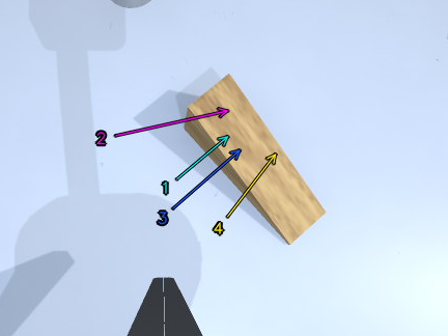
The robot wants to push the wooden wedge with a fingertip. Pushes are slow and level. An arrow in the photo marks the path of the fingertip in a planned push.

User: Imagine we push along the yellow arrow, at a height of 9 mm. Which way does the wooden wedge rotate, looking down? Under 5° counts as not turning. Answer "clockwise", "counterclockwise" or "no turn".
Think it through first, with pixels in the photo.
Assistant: The push goes from [227, 216] to [275, 154].
In the photo, it goes mostly up.
The center of mass is at [241, 148].
The push's line passes right of the center of mass.
Pushing up, right of the center of mass, turns it counterclockwise.
Answer: counterclockwise
